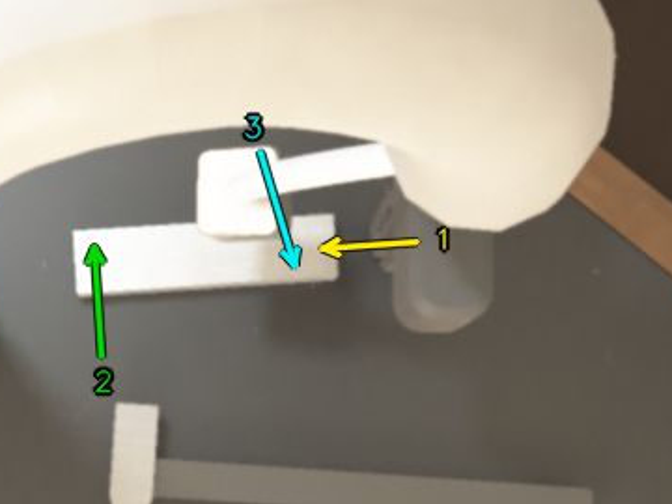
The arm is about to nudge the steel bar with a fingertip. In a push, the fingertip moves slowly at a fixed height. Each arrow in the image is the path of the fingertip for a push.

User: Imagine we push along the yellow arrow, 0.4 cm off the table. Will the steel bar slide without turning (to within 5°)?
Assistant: Yes.

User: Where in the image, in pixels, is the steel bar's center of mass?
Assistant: (205, 255)

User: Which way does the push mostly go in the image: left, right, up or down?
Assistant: left
